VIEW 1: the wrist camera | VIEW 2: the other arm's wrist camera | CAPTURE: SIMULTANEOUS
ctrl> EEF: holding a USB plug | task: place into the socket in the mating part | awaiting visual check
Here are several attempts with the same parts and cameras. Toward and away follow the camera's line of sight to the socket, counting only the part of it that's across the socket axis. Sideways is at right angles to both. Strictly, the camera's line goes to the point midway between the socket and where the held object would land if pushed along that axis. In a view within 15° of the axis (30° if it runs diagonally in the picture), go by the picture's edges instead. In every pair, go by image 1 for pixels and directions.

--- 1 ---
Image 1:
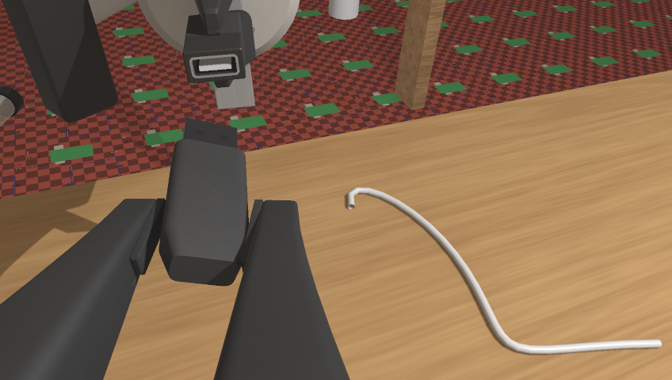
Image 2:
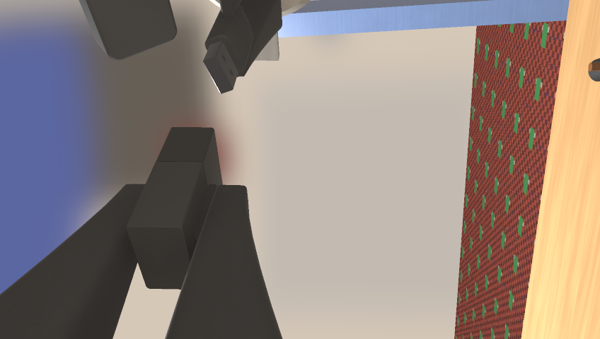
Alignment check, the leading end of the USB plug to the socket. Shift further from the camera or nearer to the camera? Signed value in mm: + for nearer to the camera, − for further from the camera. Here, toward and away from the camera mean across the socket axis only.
-2.4

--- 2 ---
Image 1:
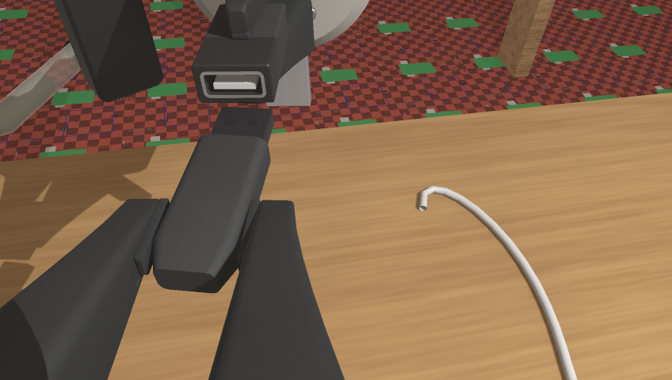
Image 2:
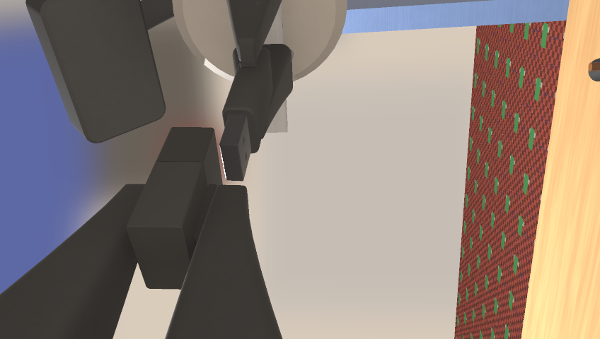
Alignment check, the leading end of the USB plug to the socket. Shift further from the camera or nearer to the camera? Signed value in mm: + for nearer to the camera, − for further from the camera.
6.1

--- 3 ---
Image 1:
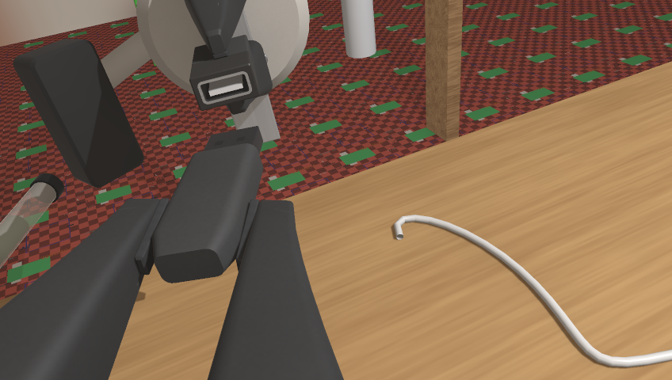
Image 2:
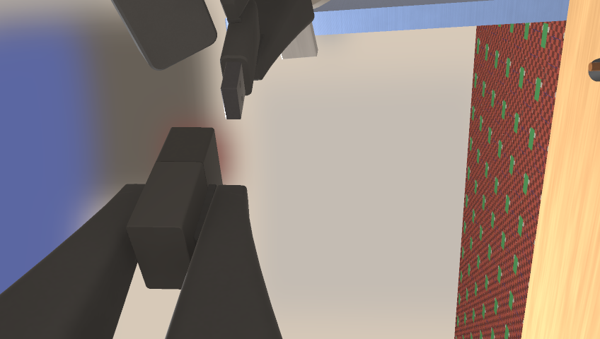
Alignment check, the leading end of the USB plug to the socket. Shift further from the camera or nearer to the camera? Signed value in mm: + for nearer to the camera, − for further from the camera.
2.9
